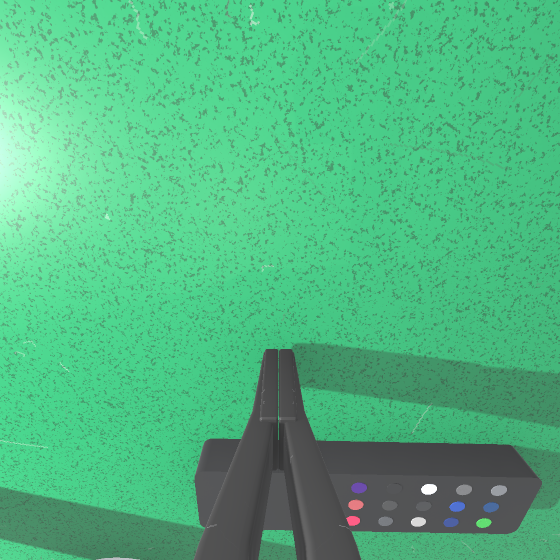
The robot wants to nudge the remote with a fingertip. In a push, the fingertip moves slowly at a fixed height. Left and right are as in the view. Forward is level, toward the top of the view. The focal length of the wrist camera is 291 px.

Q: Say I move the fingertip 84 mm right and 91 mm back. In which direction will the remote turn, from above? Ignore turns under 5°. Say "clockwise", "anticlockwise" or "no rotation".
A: clockwise

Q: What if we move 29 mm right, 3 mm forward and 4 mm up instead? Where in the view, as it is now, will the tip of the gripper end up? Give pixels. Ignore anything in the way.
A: (350, 372)

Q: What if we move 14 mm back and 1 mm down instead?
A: (278, 395)

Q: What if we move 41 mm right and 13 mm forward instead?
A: (381, 344)
